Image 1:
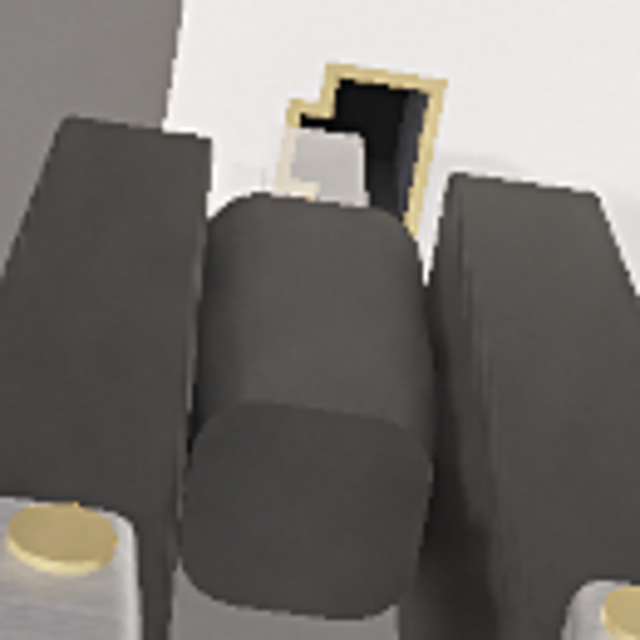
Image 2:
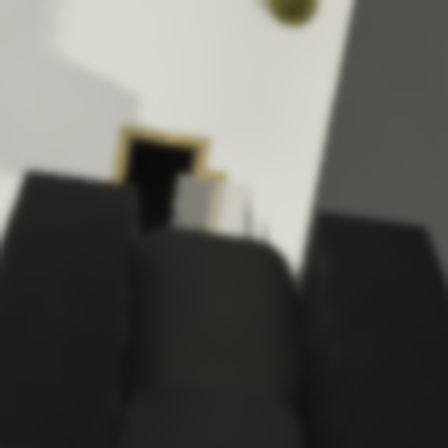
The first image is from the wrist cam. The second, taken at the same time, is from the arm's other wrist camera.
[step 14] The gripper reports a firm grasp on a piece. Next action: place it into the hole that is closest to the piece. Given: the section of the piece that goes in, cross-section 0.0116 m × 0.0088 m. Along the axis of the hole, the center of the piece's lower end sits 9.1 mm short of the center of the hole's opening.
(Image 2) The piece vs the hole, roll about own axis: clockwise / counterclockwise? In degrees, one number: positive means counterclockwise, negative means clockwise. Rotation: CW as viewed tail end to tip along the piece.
1

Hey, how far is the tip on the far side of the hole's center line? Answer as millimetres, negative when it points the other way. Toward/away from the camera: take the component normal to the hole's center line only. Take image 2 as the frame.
0.0

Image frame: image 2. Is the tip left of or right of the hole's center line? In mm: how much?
Right, 5.0 mm

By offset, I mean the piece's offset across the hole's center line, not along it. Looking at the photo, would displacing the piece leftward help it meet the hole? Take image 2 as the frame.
Yes
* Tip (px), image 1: [303, 204]
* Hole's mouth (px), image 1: [370, 158]
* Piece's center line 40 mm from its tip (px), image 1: [303, 488]
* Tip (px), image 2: [205, 234]
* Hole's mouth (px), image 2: [154, 196]
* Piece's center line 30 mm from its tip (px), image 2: [205, 384]
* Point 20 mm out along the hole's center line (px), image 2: [149, 280]
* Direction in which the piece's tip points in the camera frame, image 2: [0.02, -0.32, 0.95]
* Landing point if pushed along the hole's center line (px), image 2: [205, 198]
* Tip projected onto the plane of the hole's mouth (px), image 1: [302, 156]
